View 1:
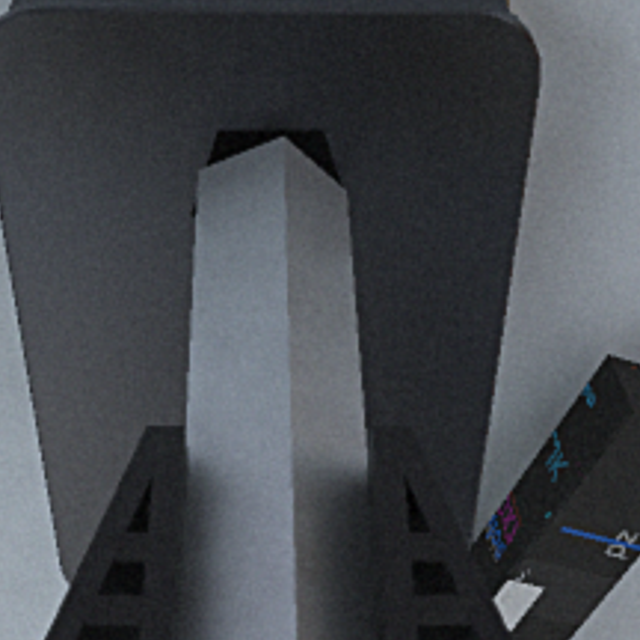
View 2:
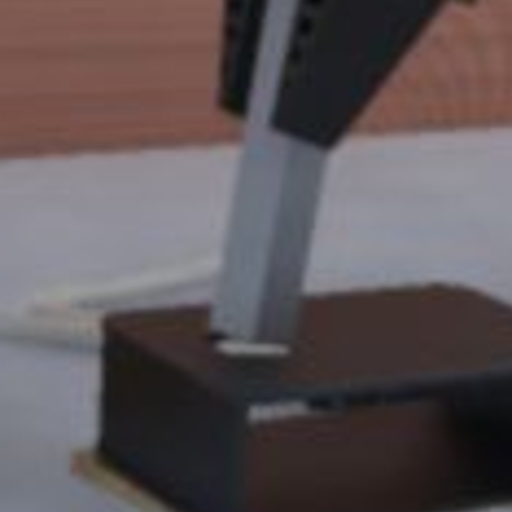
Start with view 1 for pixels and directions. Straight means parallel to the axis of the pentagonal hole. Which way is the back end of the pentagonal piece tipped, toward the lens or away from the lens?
Away from the lens

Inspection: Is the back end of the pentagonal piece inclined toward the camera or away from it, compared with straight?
The back end is inclined 8° away from the camera.

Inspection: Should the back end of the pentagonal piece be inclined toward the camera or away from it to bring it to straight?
The back end should be inclined 8° toward the camera.

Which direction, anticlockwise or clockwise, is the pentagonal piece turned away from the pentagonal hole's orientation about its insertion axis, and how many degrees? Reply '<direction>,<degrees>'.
anticlockwise,25

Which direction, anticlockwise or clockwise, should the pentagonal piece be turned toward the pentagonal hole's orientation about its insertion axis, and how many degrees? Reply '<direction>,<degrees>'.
clockwise,25

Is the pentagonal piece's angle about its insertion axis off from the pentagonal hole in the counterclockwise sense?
Yes.
